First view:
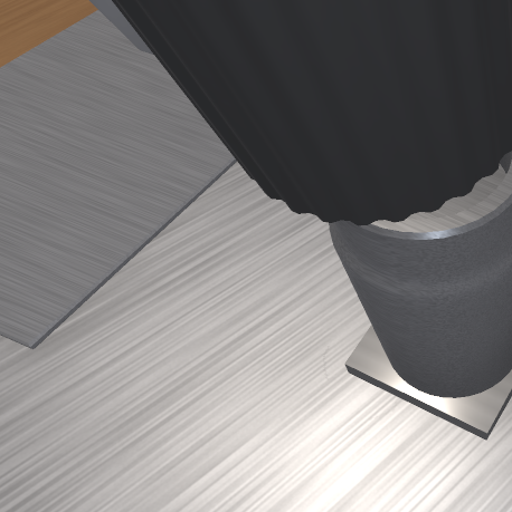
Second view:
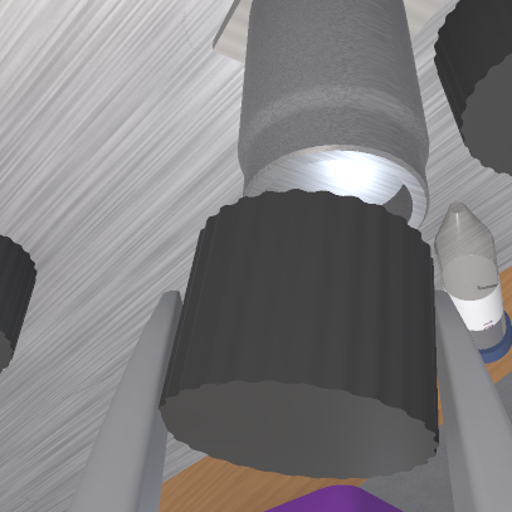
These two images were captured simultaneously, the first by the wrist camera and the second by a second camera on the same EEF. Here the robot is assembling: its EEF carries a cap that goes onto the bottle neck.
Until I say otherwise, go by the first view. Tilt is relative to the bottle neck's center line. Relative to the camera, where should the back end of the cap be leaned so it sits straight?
Away from the camera
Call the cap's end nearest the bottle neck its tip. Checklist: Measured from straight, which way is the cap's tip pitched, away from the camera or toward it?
The tip is pitched 2° away from the camera.
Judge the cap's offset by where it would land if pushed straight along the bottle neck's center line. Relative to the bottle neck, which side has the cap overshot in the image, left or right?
Left
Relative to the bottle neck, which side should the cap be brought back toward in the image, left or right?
Right
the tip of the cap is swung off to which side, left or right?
right
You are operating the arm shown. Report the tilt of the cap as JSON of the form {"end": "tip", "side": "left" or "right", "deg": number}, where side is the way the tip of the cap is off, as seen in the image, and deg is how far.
{"end": "tip", "side": "right", "deg": 6}
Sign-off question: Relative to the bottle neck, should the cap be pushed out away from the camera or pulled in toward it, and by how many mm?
Out away from the camera, 1 mm
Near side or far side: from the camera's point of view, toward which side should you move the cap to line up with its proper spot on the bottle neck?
Far side
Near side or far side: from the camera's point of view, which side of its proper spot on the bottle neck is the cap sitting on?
Near side
